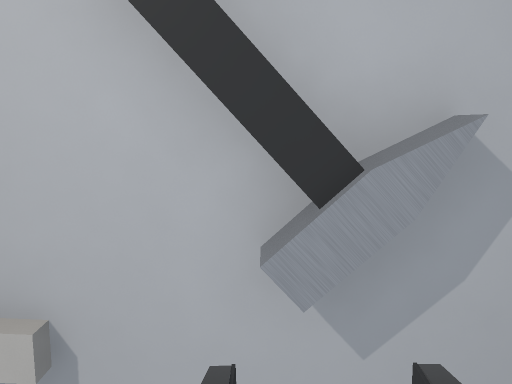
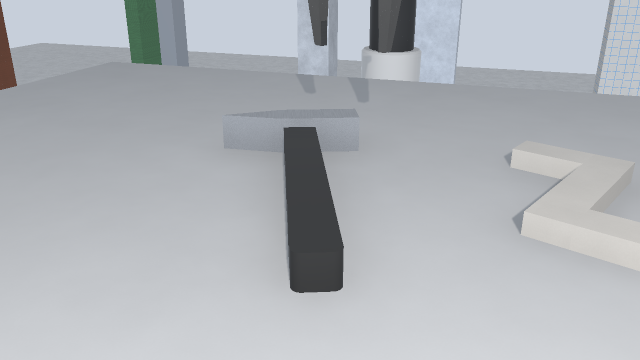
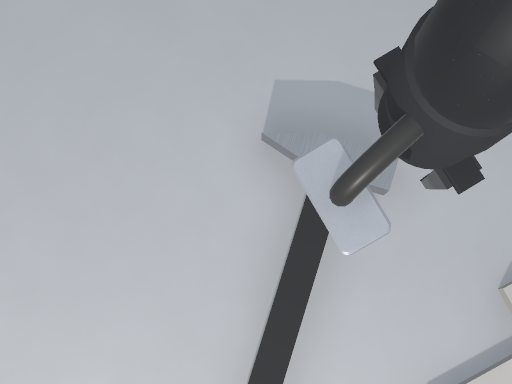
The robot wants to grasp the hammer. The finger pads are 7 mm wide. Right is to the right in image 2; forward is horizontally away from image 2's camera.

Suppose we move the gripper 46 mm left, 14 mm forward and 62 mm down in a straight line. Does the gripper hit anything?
Yes
